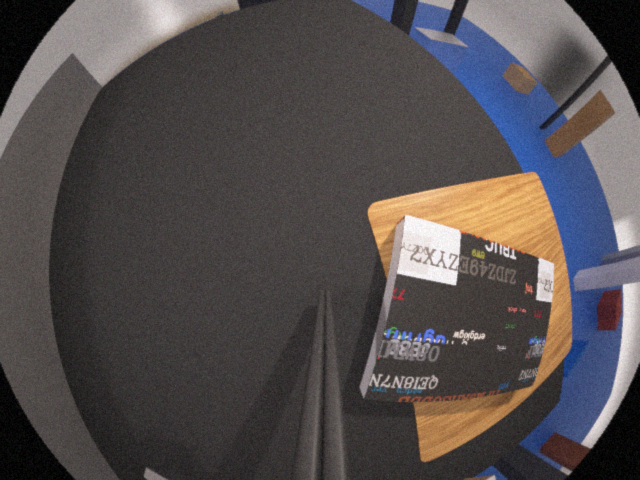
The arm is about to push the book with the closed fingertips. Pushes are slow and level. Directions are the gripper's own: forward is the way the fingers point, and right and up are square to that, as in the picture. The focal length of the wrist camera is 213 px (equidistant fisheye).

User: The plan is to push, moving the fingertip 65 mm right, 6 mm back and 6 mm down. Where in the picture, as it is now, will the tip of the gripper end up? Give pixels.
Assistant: (418, 305)

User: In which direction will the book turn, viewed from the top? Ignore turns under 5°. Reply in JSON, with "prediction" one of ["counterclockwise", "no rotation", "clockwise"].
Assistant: {"prediction": "no rotation"}

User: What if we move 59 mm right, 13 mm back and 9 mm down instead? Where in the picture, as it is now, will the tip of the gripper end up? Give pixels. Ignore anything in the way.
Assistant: (413, 316)

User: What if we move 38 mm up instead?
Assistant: (325, 246)

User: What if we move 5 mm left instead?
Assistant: (317, 295)
